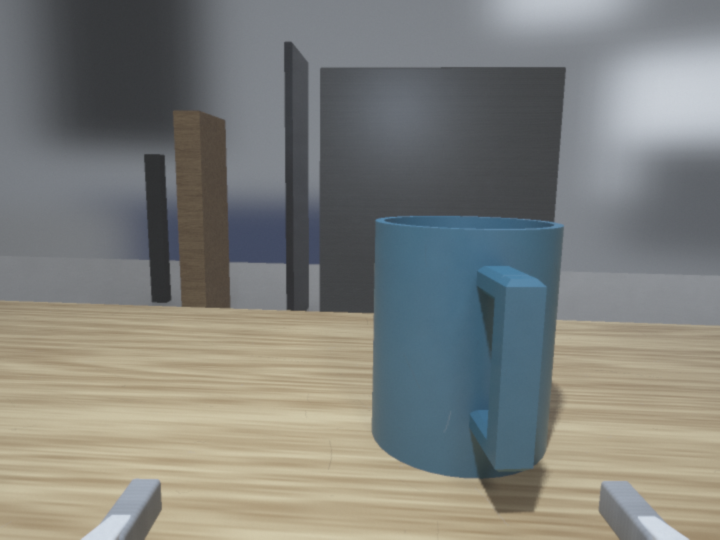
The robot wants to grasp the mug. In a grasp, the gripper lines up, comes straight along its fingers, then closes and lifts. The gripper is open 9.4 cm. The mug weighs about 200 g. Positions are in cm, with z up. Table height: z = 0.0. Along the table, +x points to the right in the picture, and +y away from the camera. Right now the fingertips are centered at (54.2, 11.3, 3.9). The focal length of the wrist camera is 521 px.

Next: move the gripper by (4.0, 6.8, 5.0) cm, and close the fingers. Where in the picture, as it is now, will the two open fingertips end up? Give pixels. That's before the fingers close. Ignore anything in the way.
(355, 232) and (640, 236)

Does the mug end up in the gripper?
No

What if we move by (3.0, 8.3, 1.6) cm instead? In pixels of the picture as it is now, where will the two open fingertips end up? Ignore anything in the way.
(326, 322) and (580, 325)

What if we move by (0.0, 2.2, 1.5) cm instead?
(191, 389) and (565, 392)
